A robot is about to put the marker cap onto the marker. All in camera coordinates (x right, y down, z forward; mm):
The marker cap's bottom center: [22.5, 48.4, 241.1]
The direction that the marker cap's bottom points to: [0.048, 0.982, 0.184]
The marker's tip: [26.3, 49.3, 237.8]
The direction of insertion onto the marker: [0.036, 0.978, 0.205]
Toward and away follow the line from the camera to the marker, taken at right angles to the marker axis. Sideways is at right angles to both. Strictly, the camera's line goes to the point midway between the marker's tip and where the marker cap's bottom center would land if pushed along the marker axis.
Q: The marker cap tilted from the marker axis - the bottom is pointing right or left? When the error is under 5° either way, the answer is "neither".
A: neither

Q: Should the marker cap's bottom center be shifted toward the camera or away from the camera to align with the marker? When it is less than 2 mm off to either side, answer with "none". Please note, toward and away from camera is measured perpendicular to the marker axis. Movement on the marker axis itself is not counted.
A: toward

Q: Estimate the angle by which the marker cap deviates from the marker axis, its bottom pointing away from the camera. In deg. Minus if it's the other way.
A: -1

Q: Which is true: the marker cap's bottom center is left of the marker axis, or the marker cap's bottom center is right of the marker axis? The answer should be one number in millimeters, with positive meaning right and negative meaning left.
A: -4.1
